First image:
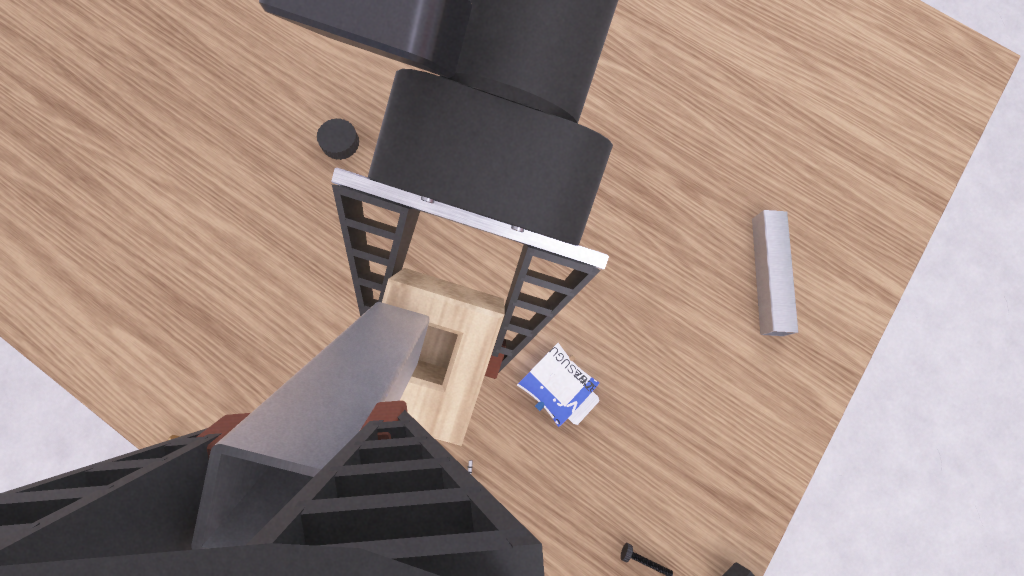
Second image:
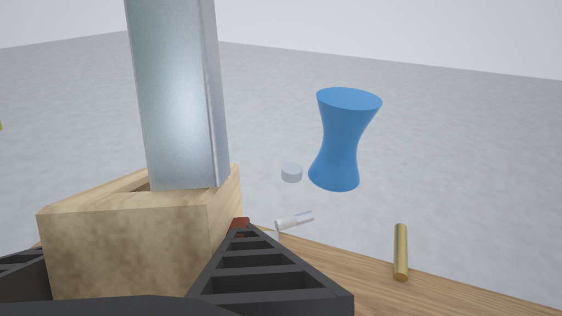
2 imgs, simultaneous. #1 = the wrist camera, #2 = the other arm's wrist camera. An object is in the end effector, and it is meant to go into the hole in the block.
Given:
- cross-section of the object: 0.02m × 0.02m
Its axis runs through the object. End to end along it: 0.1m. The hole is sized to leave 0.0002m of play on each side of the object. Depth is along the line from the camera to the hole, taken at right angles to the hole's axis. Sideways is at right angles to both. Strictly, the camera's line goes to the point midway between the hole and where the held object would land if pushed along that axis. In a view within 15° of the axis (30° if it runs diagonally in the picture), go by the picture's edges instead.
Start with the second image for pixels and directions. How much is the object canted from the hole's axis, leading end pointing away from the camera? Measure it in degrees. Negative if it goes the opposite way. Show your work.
Leading end at [194, 181]
30 mm back along its center line: [183, 84]
If it were straight, that would be at [183, 83]
The difference has a component of 0.2 px further from the camera
At about 0.46 px/mm, that's 0.2 / 0.46 = 0.4 mm
Its tail end leans asin(0.4 / 30) = 1° that way, so its leading end points nearer to the camera
Answer: -1
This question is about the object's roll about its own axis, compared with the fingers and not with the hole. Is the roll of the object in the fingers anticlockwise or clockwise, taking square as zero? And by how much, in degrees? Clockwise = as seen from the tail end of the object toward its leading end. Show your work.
Across its leading end, its midline runs from [163, 183] to [226, 178]
Square in the fingers, that would run from [160, 186] to [226, 176]
So it's rolled about 21° clockwise
Answer: clockwise, 21°
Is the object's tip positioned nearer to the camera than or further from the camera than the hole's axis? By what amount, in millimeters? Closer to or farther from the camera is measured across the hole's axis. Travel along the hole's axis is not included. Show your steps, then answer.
The second image: leading end at [194, 181], hole at [166, 181]
The first image: leading end at [396, 334], hole at [422, 353]
Let g be the gap along the axis, d the offset away from the second image's camera, and s the offset to the right in the second image
s ≈ 8.5 mm
In the second image it looks -1.3 mm out along the axis: 0.98 g + 0.2 d - 0.01 s = -1.3
In the first image it looks -2.0 mm out along the axis: 0.34 g + 0.8 d + 0.49 s = -2.0
Solving: g = 0.4 mm, d = -7.9 mm
Answer: nearer, 7.9 mm
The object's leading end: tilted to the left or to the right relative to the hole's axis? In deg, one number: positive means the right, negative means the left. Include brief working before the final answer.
Leading end at [194, 181]
30 mm back along its center line: [183, 84]
If it were straight, that would be at [183, 83]
The difference has a component of 0.3 px to the left
At about 3.52 px/mm, that's 0.3 / 3.52 = 0.1 mm
Its tail end leans asin(0.1 / 30) = 0° that way
Answer: 0
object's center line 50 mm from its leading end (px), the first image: [355, 389]
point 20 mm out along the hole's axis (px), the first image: [412, 372]
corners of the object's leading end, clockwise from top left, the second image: [148, 191], [174, 176], [231, 172], [220, 186]
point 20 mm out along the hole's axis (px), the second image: [158, 120]
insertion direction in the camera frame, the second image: [0.06, 0.99, 0.16]
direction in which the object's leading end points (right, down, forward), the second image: [0.07, 0.99, 0.14]
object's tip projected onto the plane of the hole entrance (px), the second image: [195, 182]
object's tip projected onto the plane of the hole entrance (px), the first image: [396, 334]
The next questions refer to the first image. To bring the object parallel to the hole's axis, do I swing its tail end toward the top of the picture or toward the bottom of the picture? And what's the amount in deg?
up, 1°
